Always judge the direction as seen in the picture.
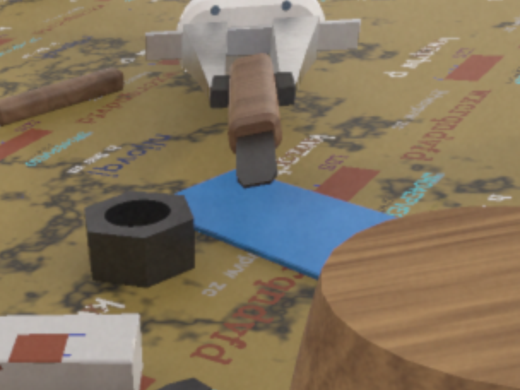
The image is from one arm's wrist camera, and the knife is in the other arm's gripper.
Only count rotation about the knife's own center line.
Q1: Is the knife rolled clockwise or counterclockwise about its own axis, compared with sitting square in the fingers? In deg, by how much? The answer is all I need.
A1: 10° counterclockwise
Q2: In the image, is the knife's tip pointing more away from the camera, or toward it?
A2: Toward
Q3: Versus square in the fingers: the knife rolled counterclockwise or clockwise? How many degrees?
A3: 10° counterclockwise
